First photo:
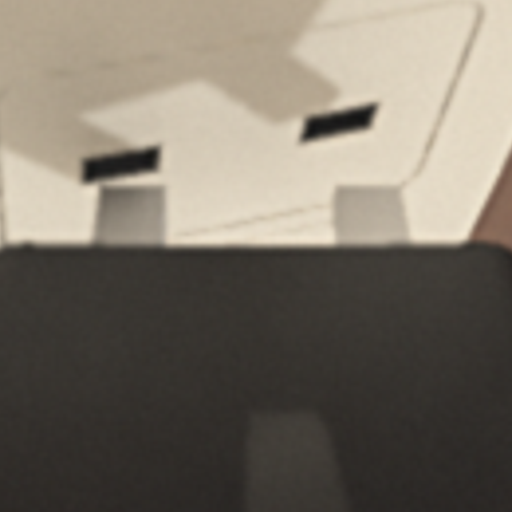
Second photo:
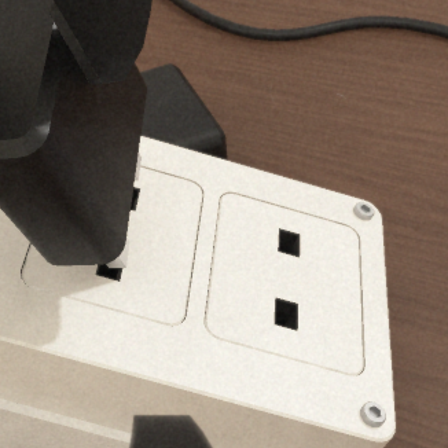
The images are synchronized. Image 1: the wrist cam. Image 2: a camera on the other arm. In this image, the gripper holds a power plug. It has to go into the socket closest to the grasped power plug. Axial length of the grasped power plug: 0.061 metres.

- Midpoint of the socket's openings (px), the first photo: (231, 144)
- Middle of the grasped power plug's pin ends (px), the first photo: (250, 200)
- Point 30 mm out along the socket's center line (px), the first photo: (326, 427)
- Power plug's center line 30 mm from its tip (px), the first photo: (253, 409)
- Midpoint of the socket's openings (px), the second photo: (119, 229)
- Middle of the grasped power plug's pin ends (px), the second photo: (126, 211)
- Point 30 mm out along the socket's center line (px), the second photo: (150, 135)
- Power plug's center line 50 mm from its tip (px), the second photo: (40, 79)
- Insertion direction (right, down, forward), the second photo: [-0.25, 0.70, 0.67]
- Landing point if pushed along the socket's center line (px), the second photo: (120, 229)
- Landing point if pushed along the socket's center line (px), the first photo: (232, 146)

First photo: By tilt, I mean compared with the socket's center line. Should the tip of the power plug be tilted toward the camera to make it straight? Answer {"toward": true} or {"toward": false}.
{"toward": true}

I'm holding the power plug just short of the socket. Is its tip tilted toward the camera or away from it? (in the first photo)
Away from the camera.

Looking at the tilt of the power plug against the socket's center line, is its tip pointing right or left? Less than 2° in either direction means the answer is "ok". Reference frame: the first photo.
Right

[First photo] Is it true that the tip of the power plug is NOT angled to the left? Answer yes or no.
yes

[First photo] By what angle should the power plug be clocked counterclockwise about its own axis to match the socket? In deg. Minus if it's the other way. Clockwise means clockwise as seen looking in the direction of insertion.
-1
